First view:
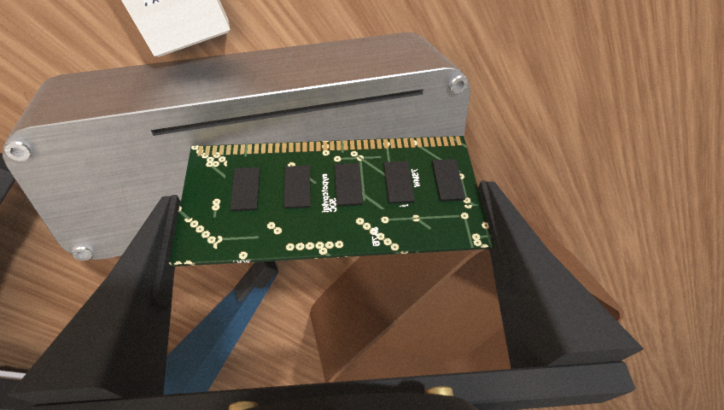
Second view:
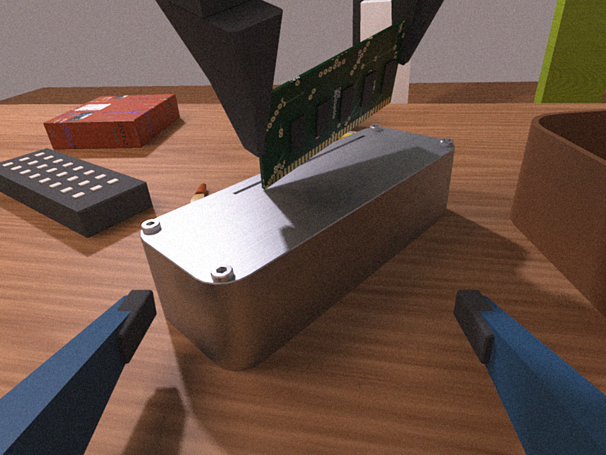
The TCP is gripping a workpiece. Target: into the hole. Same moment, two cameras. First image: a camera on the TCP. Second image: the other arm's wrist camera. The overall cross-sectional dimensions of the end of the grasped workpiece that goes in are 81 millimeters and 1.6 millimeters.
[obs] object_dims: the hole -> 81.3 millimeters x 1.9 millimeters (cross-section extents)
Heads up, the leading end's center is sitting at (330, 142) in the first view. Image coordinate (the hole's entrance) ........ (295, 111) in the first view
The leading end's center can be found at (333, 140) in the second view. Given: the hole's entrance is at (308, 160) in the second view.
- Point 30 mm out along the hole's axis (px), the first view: (315, 167)
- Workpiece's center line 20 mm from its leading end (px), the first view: (332, 196)
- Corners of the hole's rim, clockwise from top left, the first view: (156, 129), (418, 89), (418, 95), (158, 135)
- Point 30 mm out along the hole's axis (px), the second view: (304, 89)
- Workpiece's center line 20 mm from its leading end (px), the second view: (336, 99)
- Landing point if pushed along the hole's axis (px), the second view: (333, 158)
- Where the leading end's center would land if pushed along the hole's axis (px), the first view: (324, 128)

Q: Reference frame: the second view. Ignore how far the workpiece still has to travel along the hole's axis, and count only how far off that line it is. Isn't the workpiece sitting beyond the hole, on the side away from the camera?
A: Yes

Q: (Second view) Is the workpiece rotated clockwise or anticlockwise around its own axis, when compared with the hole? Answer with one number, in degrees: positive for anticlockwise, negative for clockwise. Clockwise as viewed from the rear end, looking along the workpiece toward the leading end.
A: 0

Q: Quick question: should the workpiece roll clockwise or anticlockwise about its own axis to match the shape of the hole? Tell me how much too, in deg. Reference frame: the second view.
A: 0°

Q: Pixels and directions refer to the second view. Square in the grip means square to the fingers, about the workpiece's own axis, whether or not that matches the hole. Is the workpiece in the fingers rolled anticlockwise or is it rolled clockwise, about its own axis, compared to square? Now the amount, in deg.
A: 0°

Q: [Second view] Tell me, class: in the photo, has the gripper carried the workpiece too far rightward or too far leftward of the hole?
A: It has carried it too far rightward.

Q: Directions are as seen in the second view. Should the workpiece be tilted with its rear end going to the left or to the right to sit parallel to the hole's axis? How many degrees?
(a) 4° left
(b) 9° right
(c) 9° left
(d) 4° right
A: a

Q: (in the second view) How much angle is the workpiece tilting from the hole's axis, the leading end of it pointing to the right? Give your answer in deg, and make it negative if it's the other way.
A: -4

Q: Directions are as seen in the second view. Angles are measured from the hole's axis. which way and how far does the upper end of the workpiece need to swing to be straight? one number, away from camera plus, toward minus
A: +19°

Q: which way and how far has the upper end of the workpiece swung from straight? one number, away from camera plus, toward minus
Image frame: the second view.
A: -19°

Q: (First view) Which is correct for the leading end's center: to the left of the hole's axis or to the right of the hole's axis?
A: Right

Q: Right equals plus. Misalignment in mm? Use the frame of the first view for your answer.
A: 6 mm

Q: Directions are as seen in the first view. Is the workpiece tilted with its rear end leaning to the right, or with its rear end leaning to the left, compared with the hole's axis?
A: Left

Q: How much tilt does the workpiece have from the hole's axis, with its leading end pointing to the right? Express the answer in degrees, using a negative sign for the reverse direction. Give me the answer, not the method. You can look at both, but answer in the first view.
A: 15
